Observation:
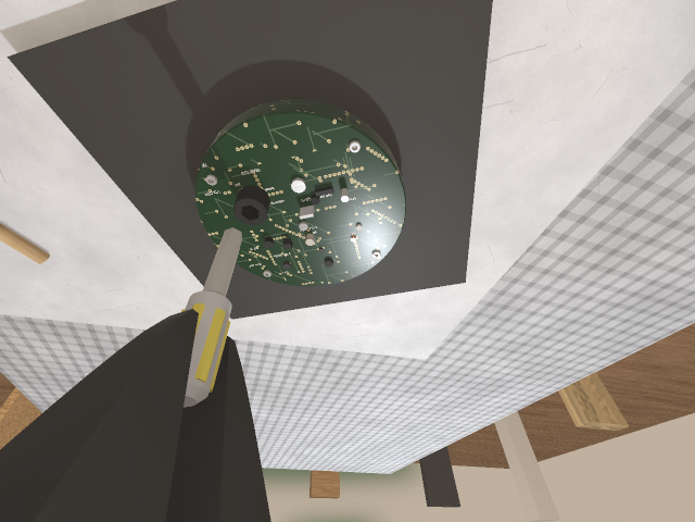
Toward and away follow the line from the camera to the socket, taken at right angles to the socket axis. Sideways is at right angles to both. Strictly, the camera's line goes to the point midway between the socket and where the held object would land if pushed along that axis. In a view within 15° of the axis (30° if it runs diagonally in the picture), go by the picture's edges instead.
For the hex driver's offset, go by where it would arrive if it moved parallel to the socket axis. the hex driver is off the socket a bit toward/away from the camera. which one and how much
away, 8.2 mm

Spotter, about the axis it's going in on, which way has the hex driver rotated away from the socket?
Counterclockwise

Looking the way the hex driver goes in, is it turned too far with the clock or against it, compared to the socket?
Against it

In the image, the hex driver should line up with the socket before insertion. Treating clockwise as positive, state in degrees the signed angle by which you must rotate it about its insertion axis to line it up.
+10°

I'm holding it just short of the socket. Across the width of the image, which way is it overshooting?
To the left.
